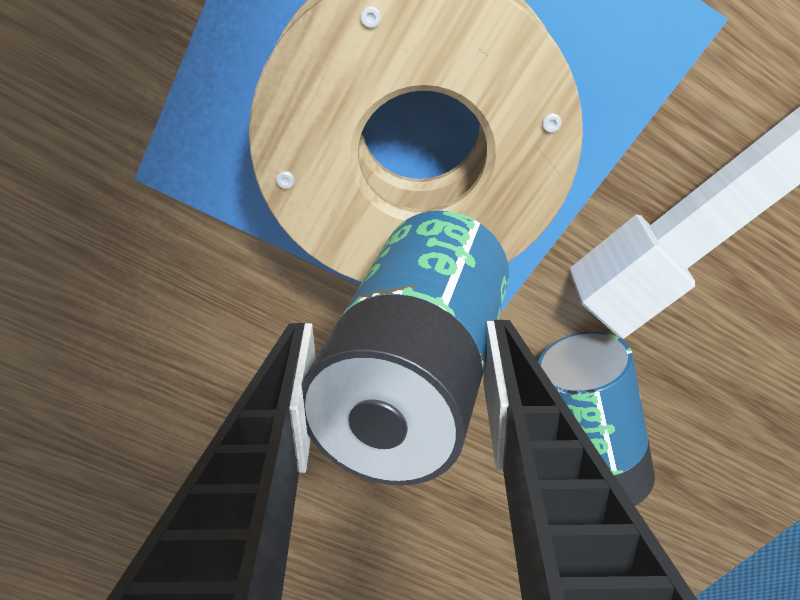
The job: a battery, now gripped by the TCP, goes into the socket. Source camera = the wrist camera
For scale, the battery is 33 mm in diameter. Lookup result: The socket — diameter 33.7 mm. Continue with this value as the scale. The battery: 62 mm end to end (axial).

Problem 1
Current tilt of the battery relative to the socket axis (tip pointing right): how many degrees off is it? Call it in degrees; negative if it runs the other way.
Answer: 14.6
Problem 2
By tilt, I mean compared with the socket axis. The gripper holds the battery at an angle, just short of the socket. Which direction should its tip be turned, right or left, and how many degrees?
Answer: Left, 14.6 degrees
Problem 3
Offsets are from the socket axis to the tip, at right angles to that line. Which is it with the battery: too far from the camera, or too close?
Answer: Too far from the camera, 23.9 mm.
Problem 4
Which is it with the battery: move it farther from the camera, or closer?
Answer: Move it closer to the camera, 23.9 mm.
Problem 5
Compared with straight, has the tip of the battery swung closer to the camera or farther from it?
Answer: farther
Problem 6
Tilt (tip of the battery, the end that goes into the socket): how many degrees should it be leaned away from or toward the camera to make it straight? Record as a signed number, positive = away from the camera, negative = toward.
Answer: -2.9°
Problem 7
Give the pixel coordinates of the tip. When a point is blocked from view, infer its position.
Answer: x=445, y=268
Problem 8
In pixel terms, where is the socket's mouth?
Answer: x=422, y=157
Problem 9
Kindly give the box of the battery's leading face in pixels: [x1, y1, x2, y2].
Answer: [383, 210, 508, 322]
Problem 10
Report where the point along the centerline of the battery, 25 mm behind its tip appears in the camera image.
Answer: x=422, y=320
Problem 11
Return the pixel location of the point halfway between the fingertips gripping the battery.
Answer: x=400, y=353
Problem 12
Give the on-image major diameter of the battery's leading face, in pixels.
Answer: 128 px
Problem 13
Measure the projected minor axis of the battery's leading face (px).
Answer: 110 px
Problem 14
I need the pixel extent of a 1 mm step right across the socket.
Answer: 3.9
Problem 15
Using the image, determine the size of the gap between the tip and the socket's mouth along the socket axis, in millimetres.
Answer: 16.7 mm
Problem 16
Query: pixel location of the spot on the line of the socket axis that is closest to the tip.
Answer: x=424, y=184
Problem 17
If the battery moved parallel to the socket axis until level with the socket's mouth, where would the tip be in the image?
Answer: x=442, y=237
